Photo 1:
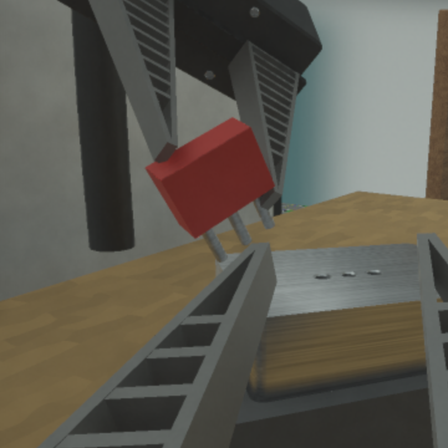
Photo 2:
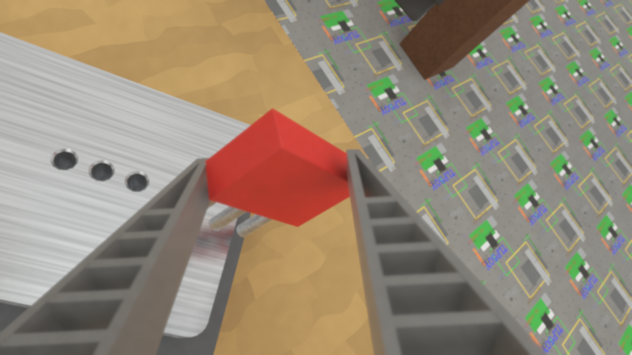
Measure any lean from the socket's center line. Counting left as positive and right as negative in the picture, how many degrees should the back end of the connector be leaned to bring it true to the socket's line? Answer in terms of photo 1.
-17°
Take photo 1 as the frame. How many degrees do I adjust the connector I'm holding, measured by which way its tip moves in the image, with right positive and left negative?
-17°
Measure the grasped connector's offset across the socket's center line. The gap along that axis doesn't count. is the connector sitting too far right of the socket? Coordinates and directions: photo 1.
no
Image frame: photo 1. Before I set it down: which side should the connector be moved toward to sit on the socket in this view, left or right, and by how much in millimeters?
Right, 42.9 millimeters
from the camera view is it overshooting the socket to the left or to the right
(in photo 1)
to the left
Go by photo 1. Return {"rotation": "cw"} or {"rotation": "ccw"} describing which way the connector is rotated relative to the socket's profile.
{"rotation": "ccw"}
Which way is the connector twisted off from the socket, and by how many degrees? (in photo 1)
Counterclockwise, 16°
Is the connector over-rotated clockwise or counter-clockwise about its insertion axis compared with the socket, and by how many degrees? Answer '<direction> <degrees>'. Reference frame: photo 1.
counter-clockwise 16
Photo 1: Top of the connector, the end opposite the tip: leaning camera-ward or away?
Camera-ward
